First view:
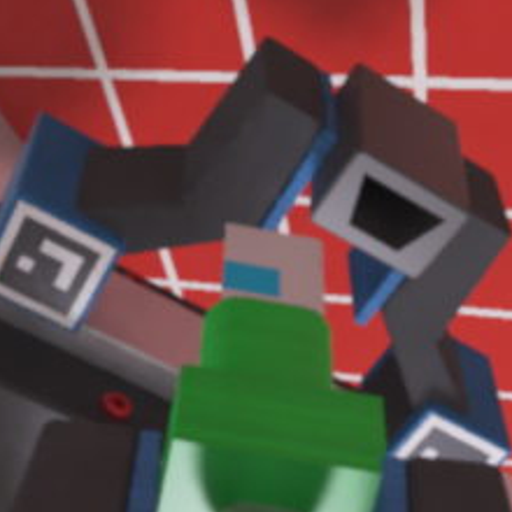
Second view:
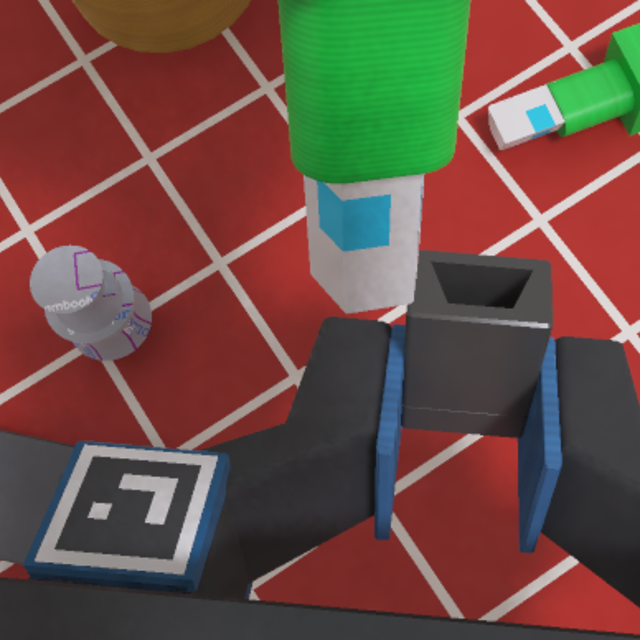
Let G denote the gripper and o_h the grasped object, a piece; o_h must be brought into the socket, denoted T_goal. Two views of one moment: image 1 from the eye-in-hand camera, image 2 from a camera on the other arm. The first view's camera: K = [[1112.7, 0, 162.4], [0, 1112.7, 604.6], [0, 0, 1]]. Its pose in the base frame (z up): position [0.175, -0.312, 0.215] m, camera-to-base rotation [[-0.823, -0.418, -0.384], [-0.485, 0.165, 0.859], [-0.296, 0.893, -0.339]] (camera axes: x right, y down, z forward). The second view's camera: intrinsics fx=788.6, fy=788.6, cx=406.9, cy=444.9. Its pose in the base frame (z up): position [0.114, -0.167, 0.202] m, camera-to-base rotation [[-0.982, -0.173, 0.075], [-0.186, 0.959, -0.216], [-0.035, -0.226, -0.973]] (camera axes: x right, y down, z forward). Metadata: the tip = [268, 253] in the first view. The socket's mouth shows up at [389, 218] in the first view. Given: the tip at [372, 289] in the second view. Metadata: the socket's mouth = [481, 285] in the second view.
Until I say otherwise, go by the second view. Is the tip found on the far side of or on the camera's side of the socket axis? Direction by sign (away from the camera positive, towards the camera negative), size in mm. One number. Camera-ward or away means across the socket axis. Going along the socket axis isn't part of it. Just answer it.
-8.9
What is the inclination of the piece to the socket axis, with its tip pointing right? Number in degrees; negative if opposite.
0
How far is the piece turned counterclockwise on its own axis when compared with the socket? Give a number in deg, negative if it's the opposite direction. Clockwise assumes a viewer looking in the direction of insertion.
+20
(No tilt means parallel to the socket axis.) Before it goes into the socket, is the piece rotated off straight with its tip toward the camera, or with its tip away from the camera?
It's rotated with its tip toward the camera.
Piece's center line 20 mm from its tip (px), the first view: [266, 345]
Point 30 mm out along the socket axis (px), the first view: [397, 361]
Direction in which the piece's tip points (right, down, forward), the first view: [0.08, -0.75, 0.65]
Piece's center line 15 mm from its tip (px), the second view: [373, 172]
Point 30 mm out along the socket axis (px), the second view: [517, 51]
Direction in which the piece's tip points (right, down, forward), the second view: [-0.04, 0.59, 0.81]
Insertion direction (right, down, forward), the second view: [-0.04, 0.56, 0.83]
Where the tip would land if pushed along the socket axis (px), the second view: [372, 330]
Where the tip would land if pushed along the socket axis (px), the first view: [270, 224]
